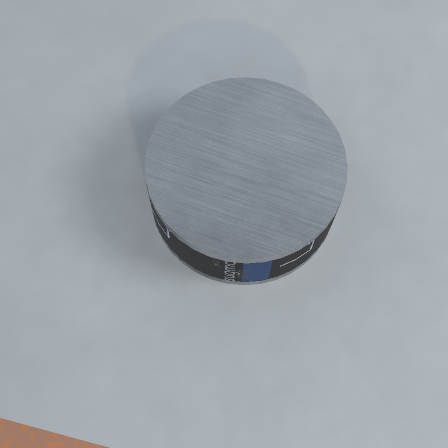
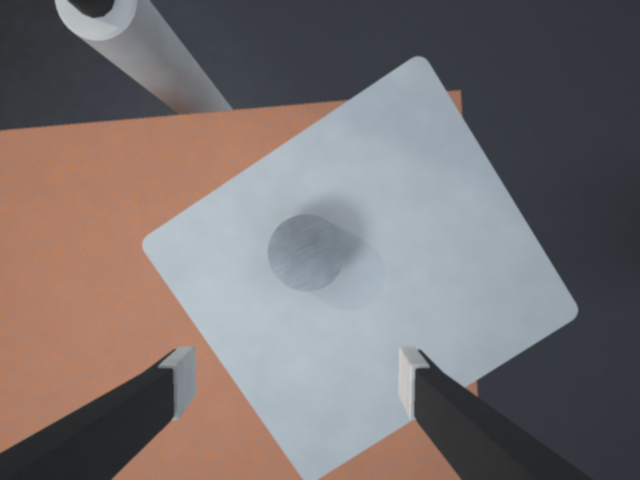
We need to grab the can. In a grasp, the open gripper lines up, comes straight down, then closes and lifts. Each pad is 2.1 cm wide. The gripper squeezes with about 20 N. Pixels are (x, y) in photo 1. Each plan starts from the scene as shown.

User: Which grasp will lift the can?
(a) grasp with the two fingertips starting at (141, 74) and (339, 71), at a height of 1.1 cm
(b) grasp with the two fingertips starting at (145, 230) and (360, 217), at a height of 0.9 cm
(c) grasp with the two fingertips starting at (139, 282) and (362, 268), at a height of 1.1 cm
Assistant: (b)
